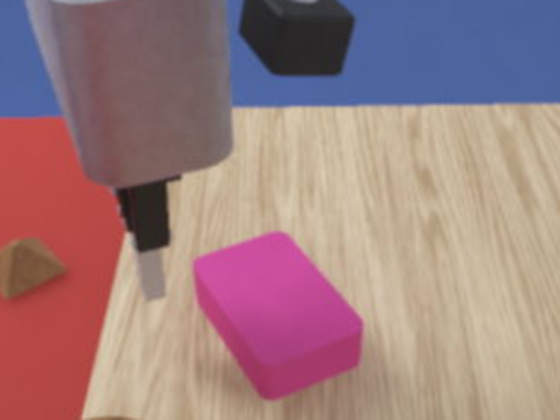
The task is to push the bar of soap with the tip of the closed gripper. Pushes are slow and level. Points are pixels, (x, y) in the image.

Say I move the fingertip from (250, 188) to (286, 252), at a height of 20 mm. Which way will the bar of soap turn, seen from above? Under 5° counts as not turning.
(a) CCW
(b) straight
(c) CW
c
